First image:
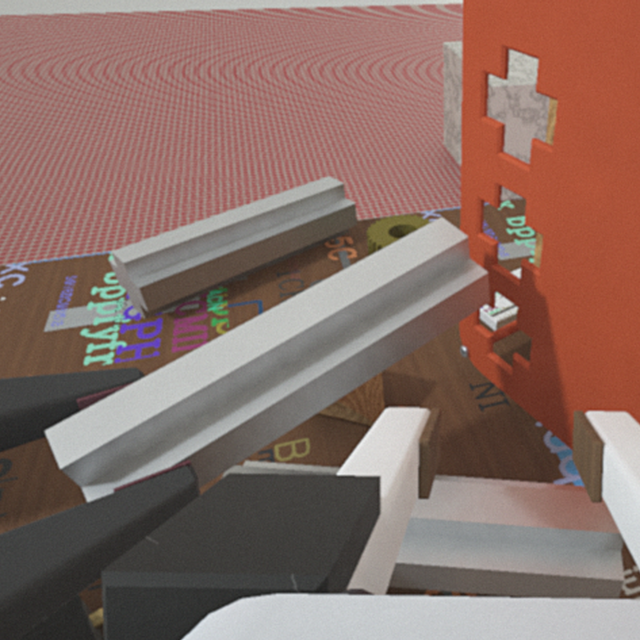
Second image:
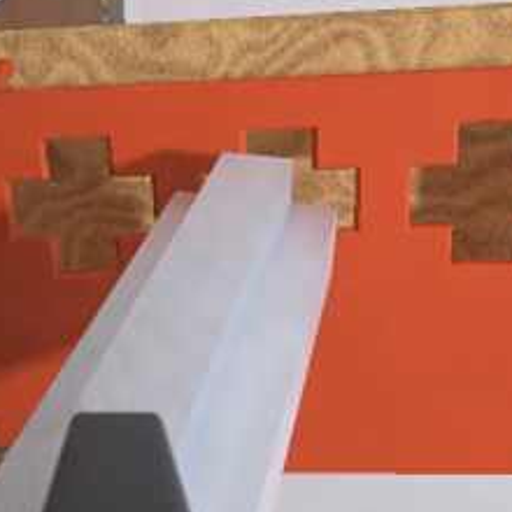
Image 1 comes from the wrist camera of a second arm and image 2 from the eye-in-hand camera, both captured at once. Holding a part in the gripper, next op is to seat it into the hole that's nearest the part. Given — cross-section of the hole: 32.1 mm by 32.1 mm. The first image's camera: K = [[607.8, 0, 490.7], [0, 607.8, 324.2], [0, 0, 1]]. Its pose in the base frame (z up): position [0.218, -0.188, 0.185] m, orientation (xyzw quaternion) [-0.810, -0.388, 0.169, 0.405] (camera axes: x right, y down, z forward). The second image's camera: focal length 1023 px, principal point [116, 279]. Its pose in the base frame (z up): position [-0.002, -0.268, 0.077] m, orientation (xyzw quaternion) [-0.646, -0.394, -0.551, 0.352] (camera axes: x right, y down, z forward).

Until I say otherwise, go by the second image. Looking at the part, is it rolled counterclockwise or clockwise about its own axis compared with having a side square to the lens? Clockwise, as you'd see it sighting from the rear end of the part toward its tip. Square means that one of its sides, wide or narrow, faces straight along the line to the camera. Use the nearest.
counterclockwise
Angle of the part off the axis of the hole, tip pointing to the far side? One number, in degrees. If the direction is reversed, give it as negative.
0
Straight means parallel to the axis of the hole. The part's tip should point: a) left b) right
a
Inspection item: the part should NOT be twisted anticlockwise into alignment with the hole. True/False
False
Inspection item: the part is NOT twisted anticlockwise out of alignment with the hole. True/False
True
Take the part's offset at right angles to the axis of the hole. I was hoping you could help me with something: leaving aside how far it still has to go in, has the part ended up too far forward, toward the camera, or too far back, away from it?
forward
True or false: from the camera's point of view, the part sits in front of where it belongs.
True
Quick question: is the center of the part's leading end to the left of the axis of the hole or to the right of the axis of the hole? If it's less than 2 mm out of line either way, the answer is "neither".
left
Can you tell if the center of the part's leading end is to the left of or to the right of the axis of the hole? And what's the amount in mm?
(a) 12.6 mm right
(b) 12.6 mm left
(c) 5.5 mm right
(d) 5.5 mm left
d
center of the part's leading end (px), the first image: [458, 263]
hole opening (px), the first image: [507, 235]
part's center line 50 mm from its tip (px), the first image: [330, 338]
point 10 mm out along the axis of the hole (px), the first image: [485, 243]
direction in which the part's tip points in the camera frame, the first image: [0.76, -0.50, 0.42]
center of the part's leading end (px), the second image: [253, 231]
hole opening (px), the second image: [279, 203]
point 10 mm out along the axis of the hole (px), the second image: [280, 221]
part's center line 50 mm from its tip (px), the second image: [198, 359]
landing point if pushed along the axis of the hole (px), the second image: [253, 194]
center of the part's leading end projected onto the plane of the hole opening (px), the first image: [502, 246]
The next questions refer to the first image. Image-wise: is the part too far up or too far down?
Too far down
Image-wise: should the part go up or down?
Up
